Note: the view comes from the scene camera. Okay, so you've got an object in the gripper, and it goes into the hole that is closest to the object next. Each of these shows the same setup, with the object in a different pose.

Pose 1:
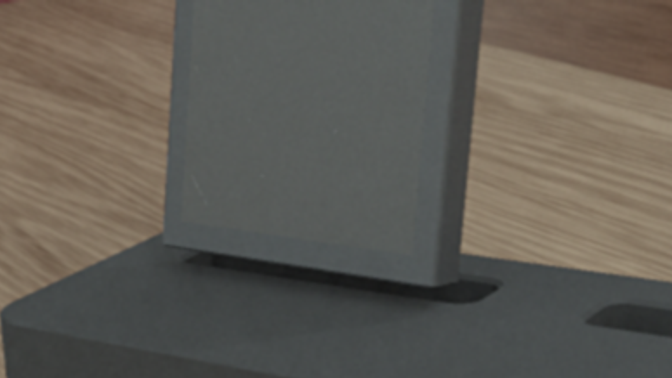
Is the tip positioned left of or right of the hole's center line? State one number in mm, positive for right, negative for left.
-5.4
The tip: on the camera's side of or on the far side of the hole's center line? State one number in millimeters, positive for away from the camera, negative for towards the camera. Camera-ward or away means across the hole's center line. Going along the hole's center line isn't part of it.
-7.2
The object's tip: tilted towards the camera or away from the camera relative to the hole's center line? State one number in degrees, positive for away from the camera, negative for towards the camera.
-9
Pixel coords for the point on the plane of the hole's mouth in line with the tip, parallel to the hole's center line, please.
(304, 284)

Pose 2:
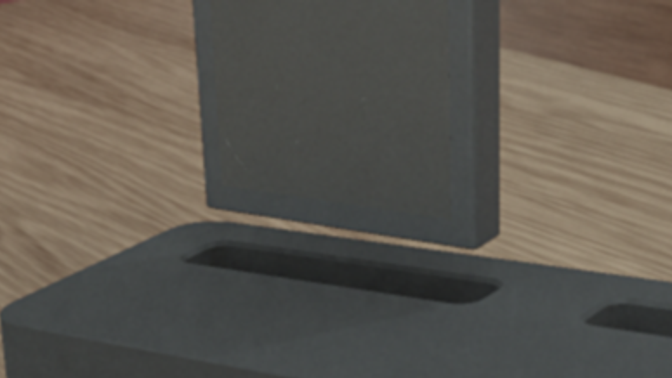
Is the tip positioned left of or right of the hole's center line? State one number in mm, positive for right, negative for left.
2.4
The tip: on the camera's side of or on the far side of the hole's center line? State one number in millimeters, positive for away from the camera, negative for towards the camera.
-1.2
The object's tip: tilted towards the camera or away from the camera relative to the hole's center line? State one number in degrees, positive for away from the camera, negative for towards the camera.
2
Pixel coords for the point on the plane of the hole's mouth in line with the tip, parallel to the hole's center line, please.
(348, 271)

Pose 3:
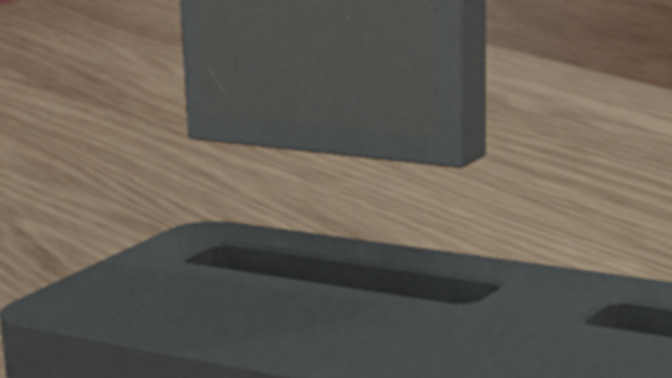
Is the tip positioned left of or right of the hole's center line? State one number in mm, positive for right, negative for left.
0.0
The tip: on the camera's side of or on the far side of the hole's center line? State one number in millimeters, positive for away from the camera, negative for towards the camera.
0.0
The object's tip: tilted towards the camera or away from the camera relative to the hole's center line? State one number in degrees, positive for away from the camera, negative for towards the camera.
0
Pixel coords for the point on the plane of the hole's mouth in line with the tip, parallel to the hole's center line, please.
(335, 270)

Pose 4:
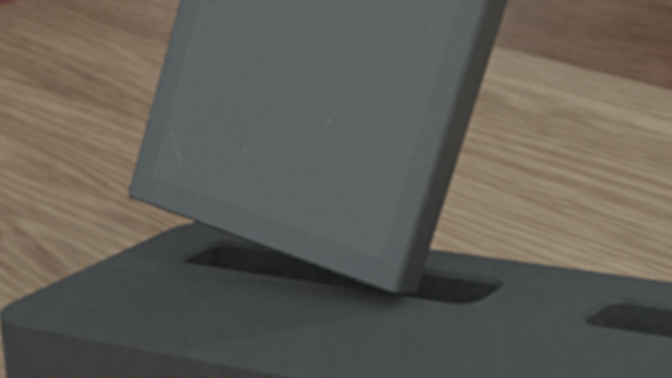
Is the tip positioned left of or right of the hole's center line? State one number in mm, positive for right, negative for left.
-11.7
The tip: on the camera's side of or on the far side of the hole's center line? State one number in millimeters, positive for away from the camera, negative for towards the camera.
-5.0
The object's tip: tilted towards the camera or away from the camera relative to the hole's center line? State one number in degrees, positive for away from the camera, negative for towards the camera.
-9
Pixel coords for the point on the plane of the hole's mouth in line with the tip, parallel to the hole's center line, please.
(268, 282)

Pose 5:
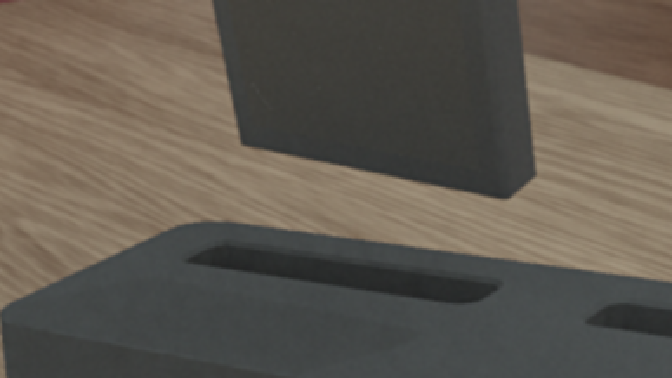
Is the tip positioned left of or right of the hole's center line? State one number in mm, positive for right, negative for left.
8.4
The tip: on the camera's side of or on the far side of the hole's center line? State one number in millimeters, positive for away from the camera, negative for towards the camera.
-10.4
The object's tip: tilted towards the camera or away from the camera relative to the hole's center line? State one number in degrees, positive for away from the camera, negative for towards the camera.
13
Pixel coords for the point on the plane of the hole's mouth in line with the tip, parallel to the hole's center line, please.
(384, 287)

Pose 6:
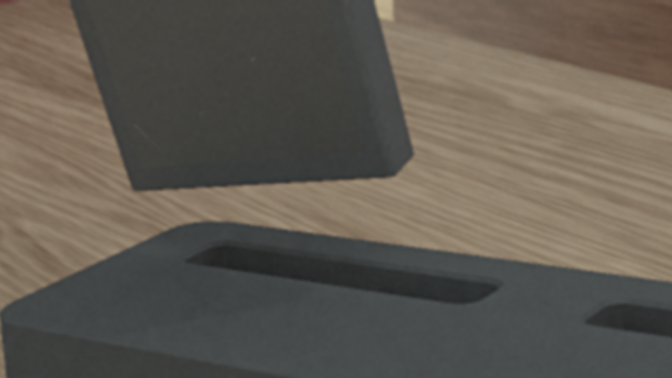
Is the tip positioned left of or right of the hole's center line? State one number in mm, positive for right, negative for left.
-11.2
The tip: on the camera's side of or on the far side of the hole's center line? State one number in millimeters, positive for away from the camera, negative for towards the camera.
8.9
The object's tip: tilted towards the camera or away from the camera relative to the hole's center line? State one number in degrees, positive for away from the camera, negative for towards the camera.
7
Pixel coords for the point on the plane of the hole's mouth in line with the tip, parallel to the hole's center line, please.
(271, 258)

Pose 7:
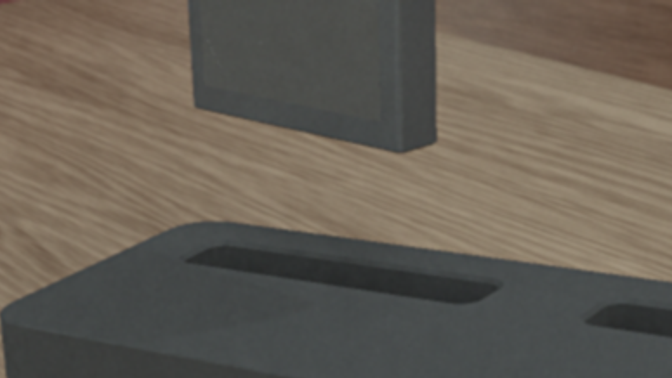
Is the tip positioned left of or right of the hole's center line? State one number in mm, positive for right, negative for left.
-3.7
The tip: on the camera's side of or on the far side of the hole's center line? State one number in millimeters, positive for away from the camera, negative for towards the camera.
8.9
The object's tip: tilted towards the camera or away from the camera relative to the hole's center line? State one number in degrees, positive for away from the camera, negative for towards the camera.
0
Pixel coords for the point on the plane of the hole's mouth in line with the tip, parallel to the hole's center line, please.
(313, 256)

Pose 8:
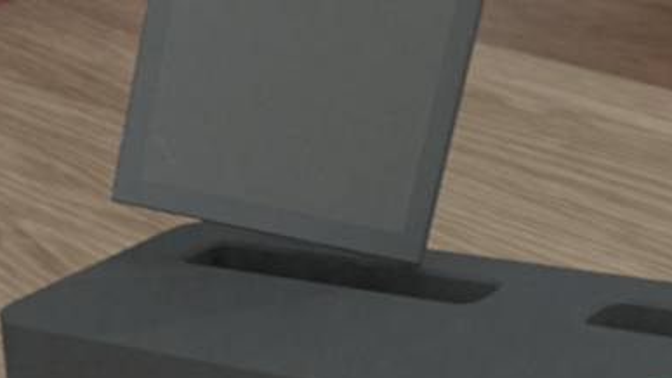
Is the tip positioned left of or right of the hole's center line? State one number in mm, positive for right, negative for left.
-11.9
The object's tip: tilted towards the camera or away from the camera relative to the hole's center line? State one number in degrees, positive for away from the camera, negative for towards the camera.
-7
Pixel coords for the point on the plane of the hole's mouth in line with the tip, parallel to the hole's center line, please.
(268, 274)
